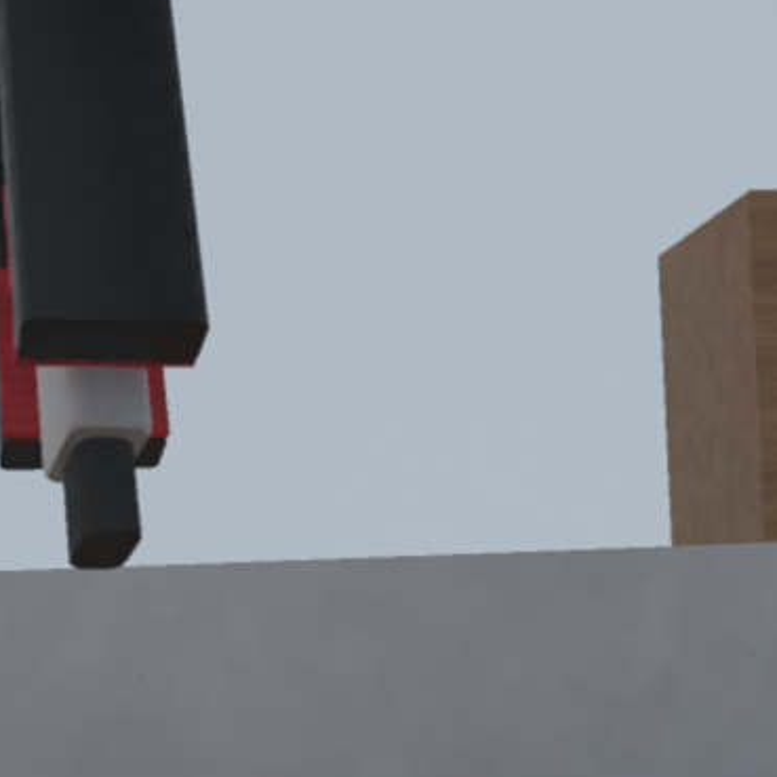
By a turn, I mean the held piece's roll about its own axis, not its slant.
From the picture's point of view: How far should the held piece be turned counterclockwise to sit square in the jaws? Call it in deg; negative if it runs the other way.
6
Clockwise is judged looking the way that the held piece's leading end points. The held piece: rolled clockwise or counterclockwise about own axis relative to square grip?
Counterclockwise
